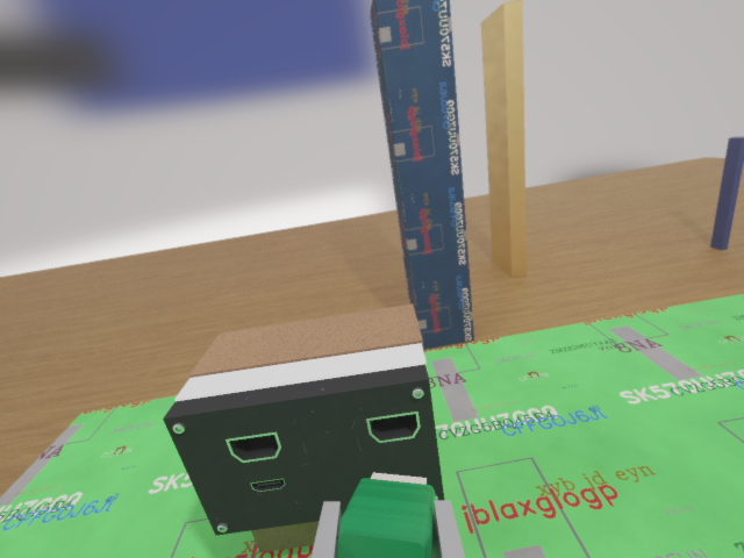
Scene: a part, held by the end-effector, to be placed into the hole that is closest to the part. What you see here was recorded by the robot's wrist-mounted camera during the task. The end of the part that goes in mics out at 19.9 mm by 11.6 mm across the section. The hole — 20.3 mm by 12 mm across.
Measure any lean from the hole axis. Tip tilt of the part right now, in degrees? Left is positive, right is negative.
-10°

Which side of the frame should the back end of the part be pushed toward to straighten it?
Right

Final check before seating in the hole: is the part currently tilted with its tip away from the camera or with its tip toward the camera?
It is tilted with its tip 26° away from the camera.

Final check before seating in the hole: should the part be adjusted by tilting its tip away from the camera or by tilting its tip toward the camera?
It should be adjusted by tilting its tip 26° toward the camera.

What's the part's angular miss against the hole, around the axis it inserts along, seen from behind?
8 degrees clockwise

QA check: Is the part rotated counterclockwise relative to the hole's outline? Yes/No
No

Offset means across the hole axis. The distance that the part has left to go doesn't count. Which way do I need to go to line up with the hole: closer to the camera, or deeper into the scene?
Closer to the camera.

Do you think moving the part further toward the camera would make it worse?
No

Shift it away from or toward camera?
Toward
